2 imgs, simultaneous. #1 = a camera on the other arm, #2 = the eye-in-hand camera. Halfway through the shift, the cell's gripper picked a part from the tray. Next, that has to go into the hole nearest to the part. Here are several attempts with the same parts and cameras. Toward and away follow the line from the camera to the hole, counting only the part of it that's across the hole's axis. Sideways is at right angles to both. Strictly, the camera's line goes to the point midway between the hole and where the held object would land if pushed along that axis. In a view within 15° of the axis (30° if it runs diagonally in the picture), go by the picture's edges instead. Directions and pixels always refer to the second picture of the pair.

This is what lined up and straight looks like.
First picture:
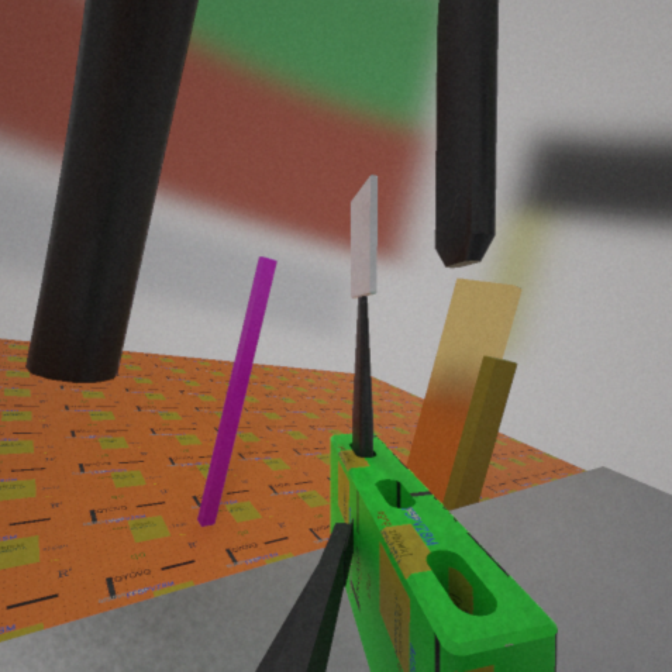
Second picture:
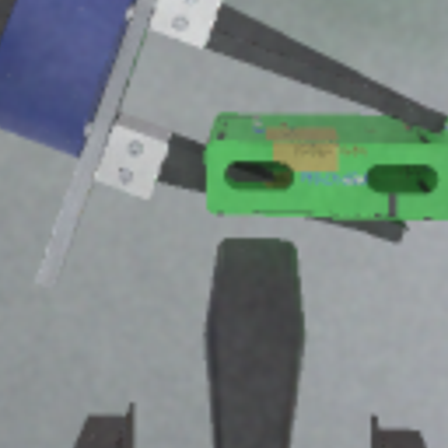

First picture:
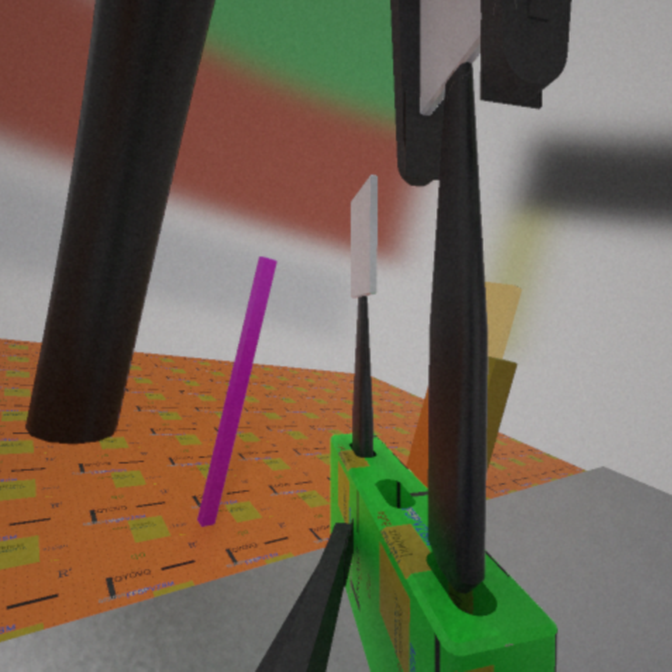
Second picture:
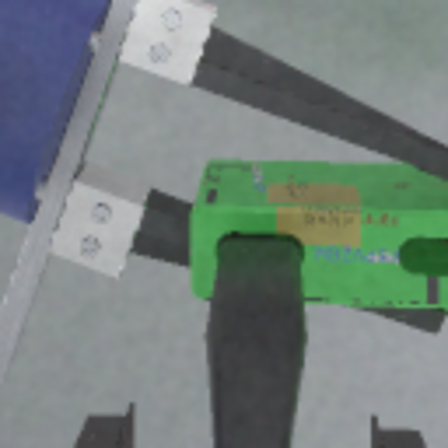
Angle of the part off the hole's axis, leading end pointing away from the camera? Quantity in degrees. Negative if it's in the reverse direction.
0.2
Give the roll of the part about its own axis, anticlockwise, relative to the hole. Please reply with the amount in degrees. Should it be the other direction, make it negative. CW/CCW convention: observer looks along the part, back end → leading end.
0.0
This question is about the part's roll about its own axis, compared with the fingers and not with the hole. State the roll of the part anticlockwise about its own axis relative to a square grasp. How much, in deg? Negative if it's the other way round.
0.0
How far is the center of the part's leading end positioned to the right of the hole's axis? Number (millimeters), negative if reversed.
0
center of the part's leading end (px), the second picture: [259, 247]
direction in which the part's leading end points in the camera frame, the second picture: [0.11, -0.03, 0.99]

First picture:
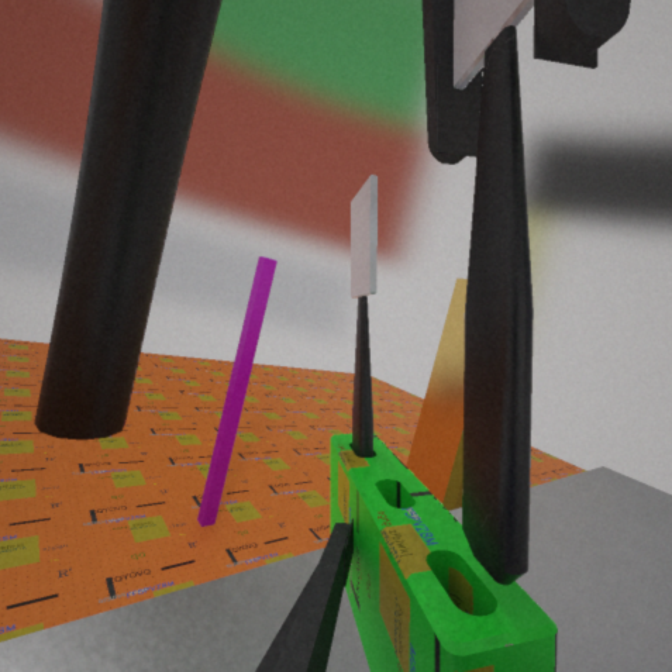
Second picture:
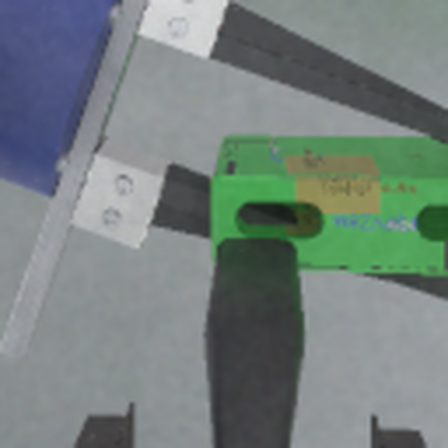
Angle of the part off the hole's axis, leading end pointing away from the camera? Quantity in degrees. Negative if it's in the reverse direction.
0.0
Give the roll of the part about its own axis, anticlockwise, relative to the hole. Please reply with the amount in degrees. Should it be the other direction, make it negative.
-0.5
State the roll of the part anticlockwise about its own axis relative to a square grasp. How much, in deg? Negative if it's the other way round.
0.0
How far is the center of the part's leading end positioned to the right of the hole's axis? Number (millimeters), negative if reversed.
-5
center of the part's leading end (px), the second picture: [257, 245]
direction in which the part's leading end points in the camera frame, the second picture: [0.11, -0.04, 0.99]

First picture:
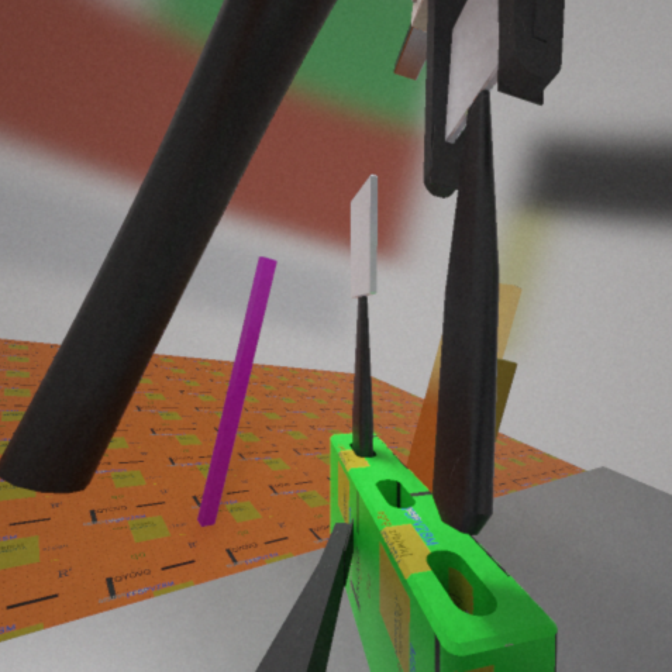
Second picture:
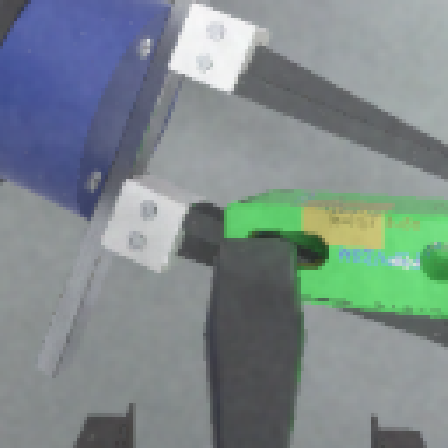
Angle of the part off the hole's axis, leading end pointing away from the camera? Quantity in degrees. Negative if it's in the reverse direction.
6.8
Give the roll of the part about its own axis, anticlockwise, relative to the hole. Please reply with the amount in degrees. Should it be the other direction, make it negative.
-0.1
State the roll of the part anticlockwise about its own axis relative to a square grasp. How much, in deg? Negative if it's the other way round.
0.0
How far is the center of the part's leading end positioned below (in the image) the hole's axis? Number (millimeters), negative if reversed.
-3
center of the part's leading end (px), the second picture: [257, 245]
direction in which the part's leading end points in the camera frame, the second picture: [0.11, -0.04, 0.99]
